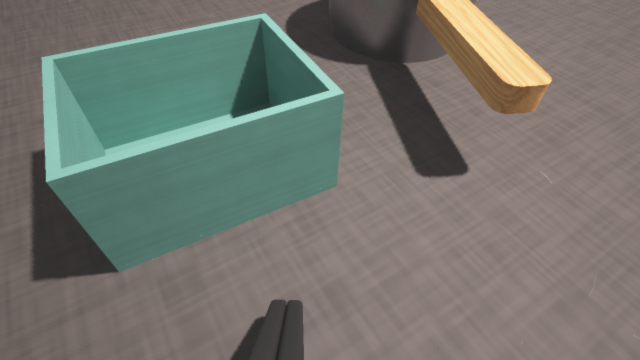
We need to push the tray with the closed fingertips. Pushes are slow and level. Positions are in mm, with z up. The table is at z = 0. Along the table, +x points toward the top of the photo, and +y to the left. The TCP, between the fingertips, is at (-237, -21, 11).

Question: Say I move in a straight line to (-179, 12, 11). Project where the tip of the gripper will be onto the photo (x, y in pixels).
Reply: (223, 183)

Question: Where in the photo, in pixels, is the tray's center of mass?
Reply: (203, 136)

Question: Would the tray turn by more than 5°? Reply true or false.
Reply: false
